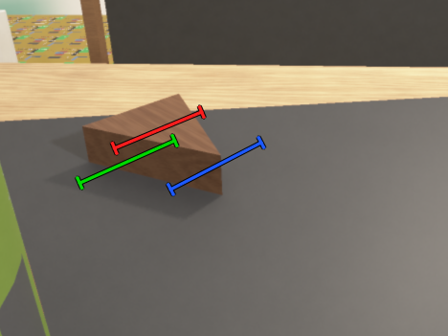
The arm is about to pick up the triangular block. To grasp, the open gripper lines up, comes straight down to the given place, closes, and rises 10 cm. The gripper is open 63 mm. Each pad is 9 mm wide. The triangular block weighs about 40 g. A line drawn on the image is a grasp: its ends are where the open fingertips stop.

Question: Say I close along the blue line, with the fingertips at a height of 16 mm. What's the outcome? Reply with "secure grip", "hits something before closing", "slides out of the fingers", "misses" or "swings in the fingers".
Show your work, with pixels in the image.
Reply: Open fingertips: (170, 189) and (261, 142)
Way in: clear.
The fingers overlap it by 8 mm from their tips.
Width at the pads: 6 mm
Once gripped, the pads press on it about 25° from head-on.
Weight: about 40 g
Center of mass: (160, 140), 49 mm horizontally from the middle of where it's gripped
The pads can hold that.
Answer: secure grip
